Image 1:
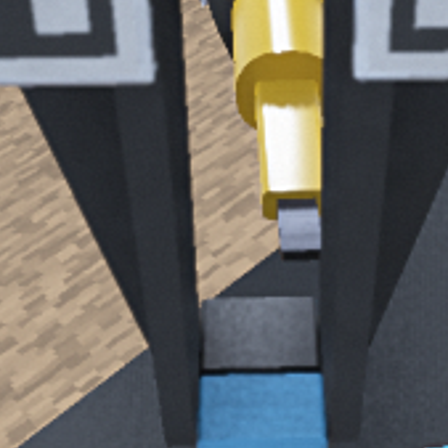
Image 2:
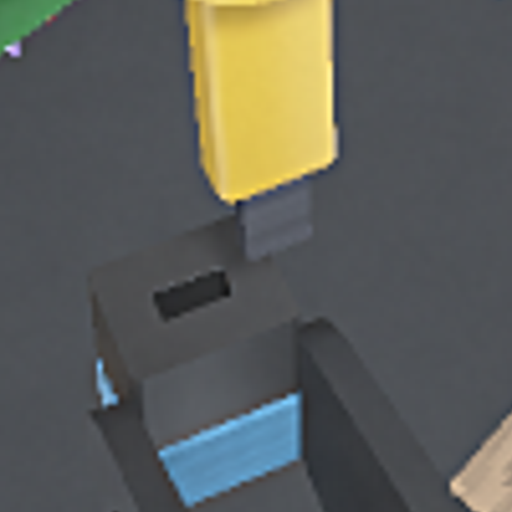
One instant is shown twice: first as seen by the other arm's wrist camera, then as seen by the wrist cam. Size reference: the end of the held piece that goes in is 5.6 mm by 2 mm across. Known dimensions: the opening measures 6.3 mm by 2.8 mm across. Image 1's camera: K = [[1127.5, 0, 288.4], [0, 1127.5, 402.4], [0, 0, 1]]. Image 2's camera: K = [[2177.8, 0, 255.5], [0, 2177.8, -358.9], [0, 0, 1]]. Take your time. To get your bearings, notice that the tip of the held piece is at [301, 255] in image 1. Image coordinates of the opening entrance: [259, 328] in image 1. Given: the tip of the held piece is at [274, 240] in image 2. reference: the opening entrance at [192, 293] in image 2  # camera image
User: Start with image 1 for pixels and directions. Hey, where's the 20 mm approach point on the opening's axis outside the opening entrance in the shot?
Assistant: [257, 226]

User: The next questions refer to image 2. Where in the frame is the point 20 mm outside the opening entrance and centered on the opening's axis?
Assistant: [183, 147]

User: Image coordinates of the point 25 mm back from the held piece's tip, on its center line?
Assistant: [260, 37]

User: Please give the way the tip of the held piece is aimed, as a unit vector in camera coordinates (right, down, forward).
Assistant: [0.05, 0.76, 0.64]

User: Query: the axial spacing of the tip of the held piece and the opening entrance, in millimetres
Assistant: 9.5 mm

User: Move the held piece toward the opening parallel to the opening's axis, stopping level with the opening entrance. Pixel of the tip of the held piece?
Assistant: [276, 306]

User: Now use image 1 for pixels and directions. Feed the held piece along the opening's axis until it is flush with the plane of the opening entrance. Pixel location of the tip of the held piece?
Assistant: [304, 306]

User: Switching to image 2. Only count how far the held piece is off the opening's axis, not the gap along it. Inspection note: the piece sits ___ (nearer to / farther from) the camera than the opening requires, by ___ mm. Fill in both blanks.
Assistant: Nearer to, 1.6 mm

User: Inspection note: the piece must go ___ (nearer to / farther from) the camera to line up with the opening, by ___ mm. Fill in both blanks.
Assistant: Farther from, 1.6 mm

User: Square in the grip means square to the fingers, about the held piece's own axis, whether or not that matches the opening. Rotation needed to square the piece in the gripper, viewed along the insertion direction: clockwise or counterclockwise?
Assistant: Clockwise

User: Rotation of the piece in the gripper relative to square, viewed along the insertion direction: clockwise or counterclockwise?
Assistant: Counterclockwise

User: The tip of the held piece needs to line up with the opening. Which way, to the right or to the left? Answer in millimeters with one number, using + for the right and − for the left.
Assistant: -6.9

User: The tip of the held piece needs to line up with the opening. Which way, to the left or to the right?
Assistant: left
